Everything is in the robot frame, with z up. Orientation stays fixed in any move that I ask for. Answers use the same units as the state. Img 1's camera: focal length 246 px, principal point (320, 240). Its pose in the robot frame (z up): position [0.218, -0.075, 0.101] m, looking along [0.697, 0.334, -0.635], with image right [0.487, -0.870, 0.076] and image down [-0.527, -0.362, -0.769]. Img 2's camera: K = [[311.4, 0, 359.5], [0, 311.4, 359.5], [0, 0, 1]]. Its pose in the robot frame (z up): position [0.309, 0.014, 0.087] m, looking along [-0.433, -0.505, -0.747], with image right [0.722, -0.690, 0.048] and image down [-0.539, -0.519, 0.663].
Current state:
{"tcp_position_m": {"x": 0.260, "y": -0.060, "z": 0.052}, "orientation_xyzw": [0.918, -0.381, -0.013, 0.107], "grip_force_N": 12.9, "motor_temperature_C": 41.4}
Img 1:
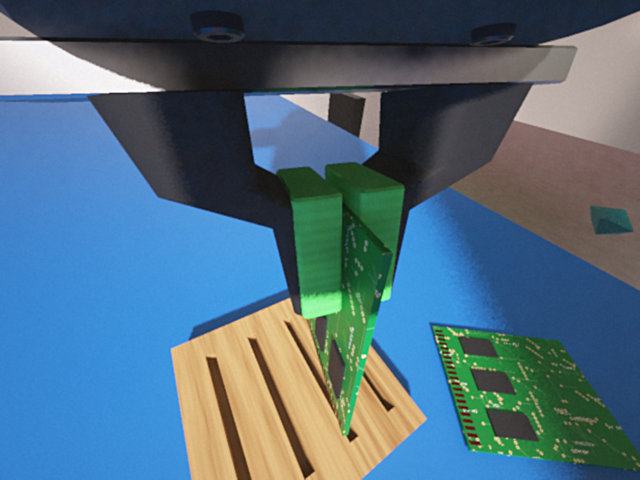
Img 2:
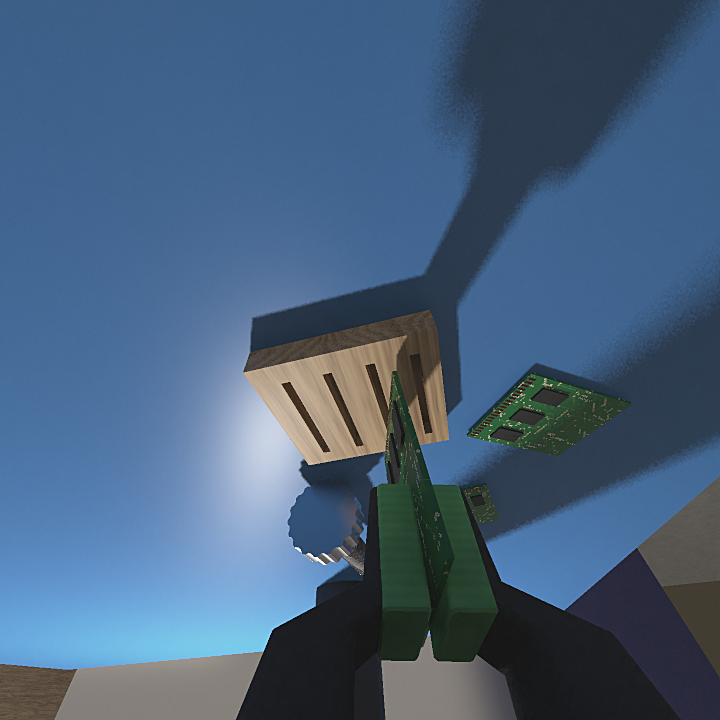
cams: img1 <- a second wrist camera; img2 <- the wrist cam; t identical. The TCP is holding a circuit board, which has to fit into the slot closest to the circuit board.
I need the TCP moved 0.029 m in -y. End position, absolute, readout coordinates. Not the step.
{"x": 0.260, "y": -0.089, "z": 0.052}
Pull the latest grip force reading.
12.9 N
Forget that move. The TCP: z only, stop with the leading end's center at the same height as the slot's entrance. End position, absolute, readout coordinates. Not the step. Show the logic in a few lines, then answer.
Now at {"x": 0.260, "y": -0.060, "z": 0.052}
Move by {"x": 0.000, "y": 0.000, "z": -0.006}
x: 0.260 + 0.000 = 0.260
y: -0.060 + 0.000 = -0.060
z: 0.052 - 0.006 = 0.046
Answer: {"x": 0.260, "y": -0.060, "z": 0.046}
